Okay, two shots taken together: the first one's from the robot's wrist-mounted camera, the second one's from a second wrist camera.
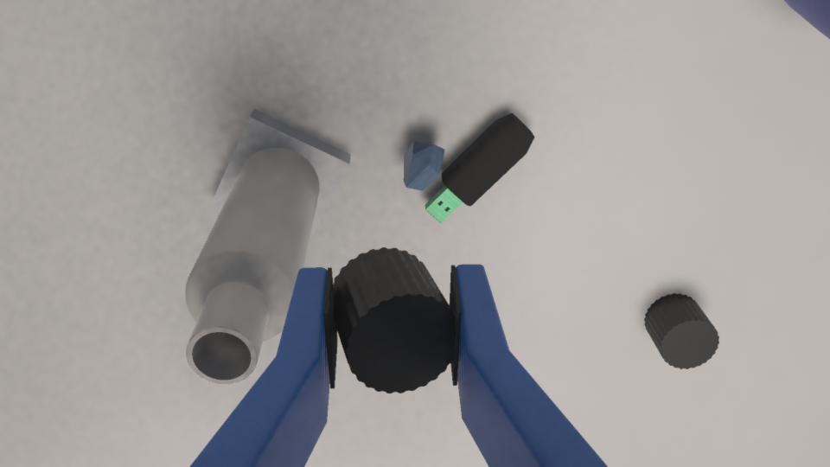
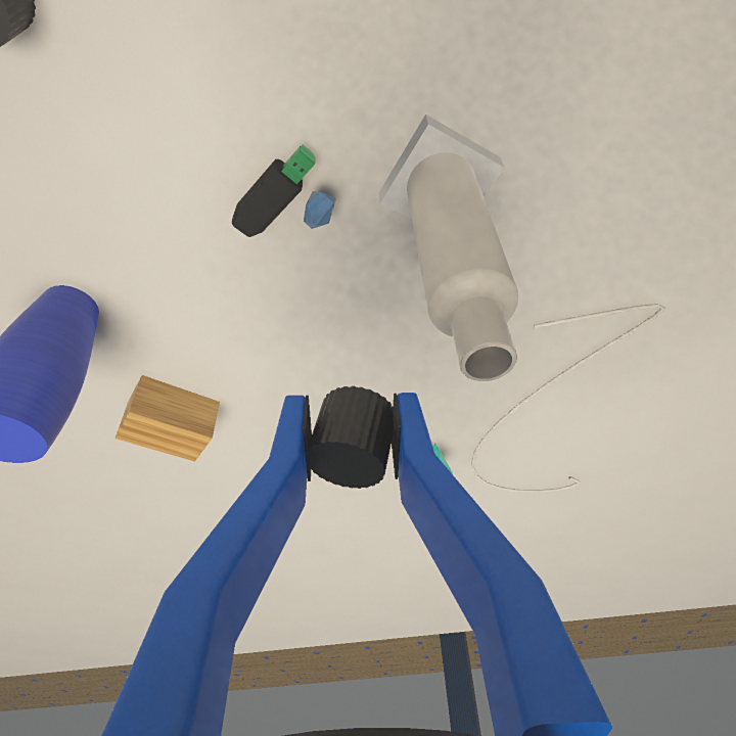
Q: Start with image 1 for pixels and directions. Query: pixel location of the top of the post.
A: [221, 356]
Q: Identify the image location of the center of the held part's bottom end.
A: [381, 294]
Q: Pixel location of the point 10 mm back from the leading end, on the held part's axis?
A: [392, 318]
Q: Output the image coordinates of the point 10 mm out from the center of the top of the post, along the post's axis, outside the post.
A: [212, 383]
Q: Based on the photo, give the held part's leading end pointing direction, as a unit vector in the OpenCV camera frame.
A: [-0.26, -0.42, 0.87]
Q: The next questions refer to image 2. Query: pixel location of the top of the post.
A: [488, 363]
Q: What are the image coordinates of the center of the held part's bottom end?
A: [359, 411]
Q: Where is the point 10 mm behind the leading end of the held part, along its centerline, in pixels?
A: [352, 437]
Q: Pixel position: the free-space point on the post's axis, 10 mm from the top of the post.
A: [495, 389]
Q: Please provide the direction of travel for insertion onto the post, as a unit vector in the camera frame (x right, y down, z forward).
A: [-0.03, -0.73, 0.68]
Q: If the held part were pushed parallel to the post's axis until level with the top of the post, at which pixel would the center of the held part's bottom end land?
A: [359, 404]
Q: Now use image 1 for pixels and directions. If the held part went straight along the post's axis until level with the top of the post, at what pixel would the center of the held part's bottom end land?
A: [381, 288]
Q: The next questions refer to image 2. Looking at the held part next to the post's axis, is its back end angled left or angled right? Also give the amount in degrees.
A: 13 deg left
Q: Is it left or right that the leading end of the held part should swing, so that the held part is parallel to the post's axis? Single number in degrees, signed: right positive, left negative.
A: -13
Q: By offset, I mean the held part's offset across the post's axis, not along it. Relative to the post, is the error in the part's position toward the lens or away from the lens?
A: Away from the lens
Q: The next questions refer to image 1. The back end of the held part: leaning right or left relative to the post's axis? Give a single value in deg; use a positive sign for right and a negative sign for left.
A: 13
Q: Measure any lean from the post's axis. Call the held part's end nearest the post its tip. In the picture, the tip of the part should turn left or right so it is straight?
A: right
